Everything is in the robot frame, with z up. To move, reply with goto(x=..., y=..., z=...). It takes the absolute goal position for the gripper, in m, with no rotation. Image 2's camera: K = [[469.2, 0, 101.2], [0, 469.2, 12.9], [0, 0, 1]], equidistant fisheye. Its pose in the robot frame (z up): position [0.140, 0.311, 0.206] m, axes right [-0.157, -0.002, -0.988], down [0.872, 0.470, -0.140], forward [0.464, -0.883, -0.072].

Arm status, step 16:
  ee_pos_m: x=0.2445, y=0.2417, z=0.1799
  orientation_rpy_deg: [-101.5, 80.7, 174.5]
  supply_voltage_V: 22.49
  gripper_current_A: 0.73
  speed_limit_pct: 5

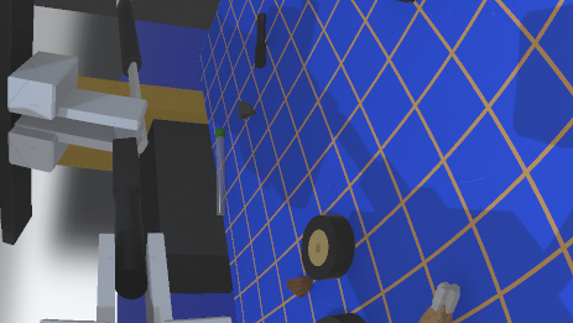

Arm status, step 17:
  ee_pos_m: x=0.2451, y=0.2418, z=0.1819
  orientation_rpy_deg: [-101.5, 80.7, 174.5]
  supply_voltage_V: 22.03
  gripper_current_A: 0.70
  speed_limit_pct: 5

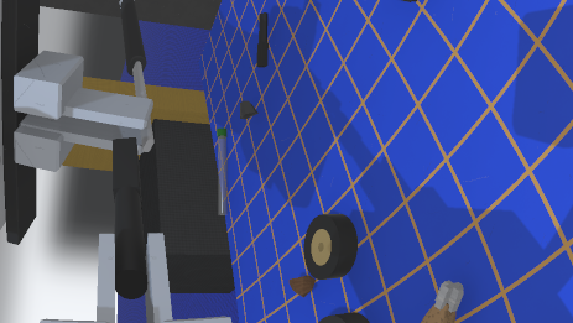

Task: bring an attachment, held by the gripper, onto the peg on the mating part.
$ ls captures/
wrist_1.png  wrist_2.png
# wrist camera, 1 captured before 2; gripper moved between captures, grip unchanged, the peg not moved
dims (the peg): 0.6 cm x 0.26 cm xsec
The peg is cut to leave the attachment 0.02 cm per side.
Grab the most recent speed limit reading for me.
5%
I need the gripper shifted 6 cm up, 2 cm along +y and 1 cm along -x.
goto(x=0.2351, y=0.2618, z=0.2419)
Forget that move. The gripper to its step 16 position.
goto(x=0.2445, y=0.2417, z=0.1799)
